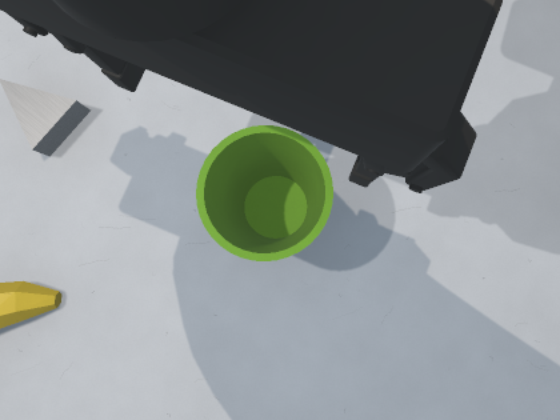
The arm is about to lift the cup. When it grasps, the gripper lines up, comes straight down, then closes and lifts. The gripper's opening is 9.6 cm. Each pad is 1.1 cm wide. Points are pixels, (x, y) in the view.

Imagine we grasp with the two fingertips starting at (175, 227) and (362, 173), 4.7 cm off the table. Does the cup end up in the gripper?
Yes.
